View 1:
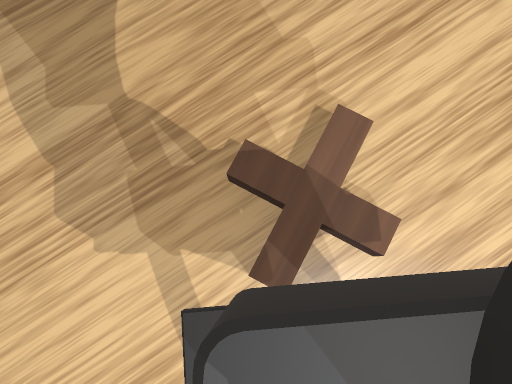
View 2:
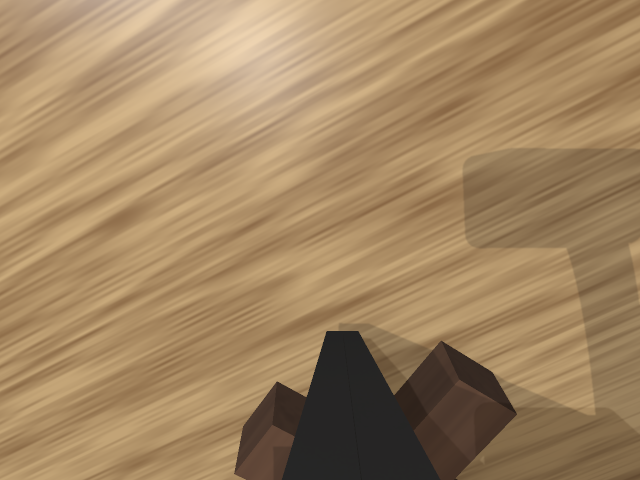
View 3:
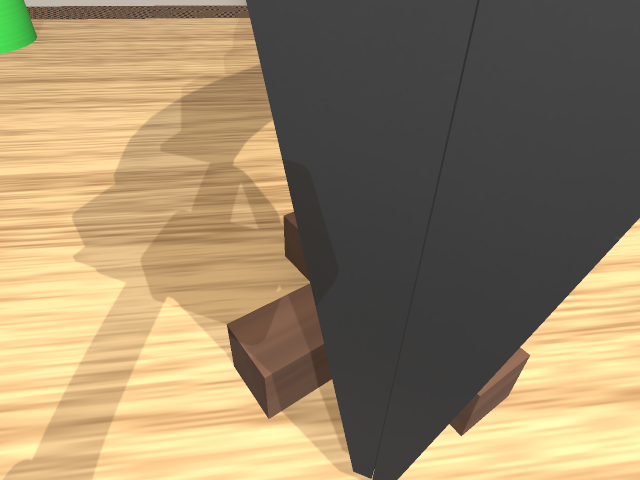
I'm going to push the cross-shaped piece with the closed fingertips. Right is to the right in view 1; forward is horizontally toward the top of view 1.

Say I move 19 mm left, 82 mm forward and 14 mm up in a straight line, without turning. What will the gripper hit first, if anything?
The cross-shaped piece
